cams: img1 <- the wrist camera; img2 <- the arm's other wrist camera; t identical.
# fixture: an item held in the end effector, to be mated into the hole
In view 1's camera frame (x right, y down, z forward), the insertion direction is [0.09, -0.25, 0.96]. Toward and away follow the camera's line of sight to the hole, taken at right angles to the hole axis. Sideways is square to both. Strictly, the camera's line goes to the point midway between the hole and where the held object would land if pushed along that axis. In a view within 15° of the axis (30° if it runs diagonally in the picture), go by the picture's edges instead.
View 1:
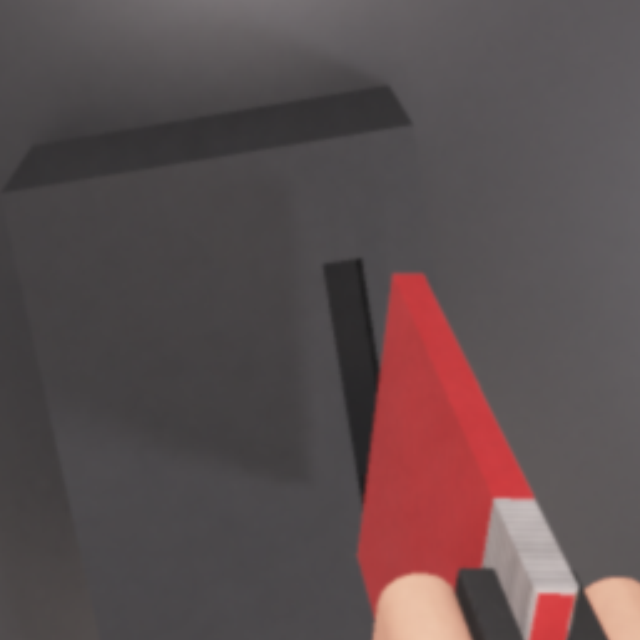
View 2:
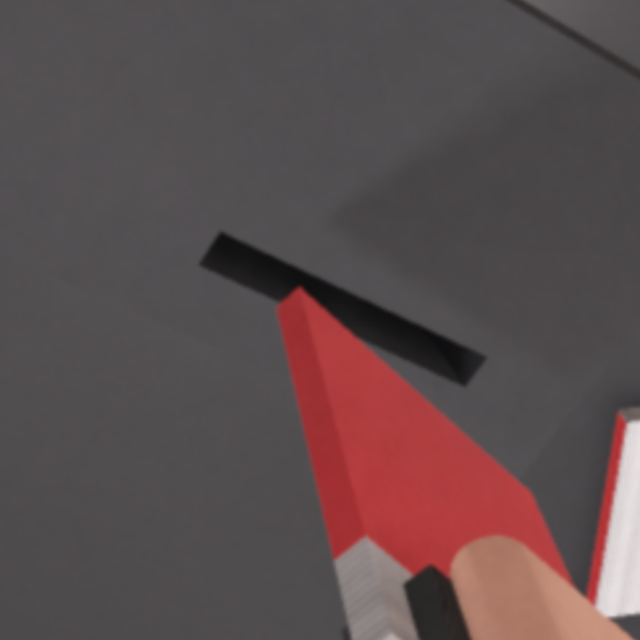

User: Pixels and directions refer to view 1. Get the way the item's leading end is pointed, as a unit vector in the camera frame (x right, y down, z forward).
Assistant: [0.00, -0.38, 0.92]
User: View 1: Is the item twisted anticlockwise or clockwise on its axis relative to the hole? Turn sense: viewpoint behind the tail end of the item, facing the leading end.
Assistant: Clockwise
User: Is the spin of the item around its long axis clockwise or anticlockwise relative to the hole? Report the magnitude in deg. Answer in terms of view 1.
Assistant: Clockwise, 13.0 degrees
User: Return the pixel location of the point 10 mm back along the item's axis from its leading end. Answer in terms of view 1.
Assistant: (419, 506)
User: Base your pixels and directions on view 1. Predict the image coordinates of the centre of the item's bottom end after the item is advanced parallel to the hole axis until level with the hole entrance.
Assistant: (376, 375)
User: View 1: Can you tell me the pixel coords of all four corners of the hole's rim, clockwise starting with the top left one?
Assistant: (322, 263), (361, 257), (407, 545), (369, 550)
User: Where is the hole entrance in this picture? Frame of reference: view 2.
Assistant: (348, 312)
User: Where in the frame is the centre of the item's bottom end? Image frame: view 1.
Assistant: (388, 420)
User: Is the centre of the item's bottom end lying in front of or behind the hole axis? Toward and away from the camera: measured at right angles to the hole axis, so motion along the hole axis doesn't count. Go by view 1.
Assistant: In front
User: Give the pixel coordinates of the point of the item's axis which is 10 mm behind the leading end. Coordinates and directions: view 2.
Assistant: (439, 492)
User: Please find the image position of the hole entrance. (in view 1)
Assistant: (365, 408)
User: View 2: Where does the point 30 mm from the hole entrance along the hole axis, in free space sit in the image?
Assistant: (531, 603)
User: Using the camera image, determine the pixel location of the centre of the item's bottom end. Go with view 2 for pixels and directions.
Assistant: (406, 401)
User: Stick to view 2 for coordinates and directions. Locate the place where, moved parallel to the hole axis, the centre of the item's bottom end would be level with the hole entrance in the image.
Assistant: (367, 338)
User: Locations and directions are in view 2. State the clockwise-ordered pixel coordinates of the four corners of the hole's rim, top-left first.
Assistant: (220, 230), (488, 357), (465, 387), (197, 265)
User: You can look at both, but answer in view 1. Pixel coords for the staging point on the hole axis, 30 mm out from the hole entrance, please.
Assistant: (417, 634)
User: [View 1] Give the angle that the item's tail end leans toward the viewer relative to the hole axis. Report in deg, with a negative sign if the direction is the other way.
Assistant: -9.2
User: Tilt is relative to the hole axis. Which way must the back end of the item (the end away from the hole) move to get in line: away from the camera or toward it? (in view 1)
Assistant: Toward it
